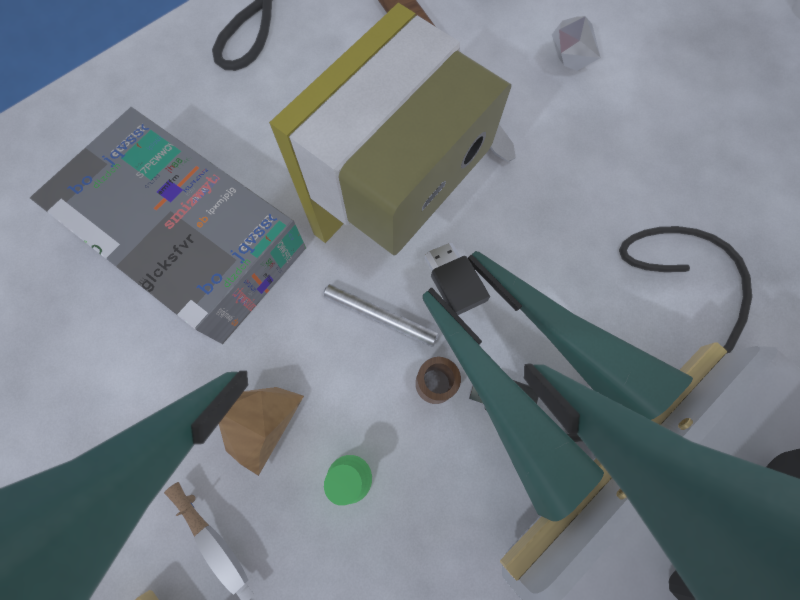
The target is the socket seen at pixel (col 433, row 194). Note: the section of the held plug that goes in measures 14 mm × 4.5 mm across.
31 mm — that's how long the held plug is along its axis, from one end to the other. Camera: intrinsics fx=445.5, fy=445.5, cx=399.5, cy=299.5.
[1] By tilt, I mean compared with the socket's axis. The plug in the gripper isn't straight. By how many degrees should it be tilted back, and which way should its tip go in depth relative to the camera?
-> 14°, tip toward the camera

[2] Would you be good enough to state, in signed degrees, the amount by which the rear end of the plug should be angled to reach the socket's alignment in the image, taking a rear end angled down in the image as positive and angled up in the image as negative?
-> -21°

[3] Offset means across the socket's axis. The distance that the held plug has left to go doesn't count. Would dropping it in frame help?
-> No

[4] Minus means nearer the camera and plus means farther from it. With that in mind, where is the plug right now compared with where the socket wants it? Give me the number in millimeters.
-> +25 mm

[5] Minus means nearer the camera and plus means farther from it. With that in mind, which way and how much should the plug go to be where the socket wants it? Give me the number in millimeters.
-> -25 mm
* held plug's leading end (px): [438, 249]
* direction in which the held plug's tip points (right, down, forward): [-0.44, -0.84, 0.31]
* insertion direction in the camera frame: [-0.78, -0.60, 0.18]
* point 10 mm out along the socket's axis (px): [454, 209]
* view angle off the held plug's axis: 69°
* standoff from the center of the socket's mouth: 10 mm
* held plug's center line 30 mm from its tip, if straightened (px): [492, 288]
